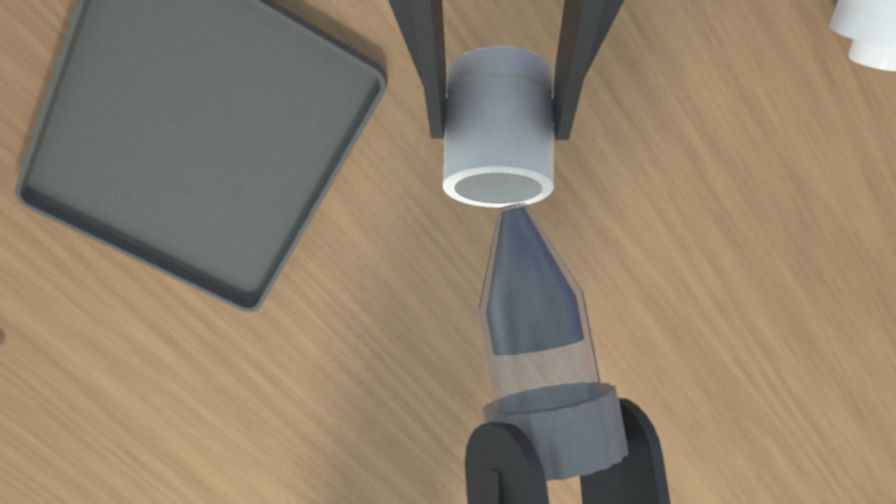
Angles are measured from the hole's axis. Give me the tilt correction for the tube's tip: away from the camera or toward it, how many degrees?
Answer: Away from the camera, 15°
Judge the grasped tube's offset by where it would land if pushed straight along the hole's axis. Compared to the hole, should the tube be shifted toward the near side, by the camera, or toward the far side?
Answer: Toward the far side, 32.9 mm.
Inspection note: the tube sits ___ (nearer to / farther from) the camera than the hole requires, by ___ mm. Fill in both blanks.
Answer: Nearer to, 32.9 mm
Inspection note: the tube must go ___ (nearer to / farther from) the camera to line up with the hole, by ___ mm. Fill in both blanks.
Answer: Farther from, 32.9 mm
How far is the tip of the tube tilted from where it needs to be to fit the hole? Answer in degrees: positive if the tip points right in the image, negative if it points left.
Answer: -11°
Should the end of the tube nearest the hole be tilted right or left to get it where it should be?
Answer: right
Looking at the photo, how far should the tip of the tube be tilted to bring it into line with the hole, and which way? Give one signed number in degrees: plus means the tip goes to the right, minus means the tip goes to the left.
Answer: 11°
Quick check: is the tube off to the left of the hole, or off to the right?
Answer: It's off to the right.
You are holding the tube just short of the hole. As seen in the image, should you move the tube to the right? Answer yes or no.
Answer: No
